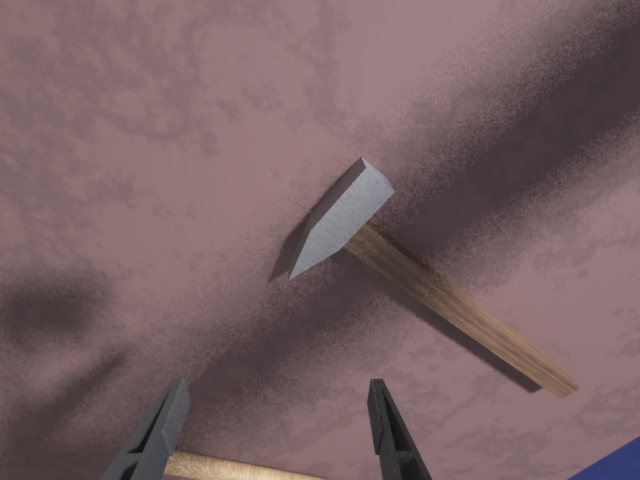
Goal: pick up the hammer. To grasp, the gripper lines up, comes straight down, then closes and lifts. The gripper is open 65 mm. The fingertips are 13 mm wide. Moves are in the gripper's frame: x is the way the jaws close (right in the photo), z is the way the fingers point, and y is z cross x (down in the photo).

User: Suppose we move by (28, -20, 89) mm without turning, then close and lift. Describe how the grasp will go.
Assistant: It's held firmly, and lifts cleanly.
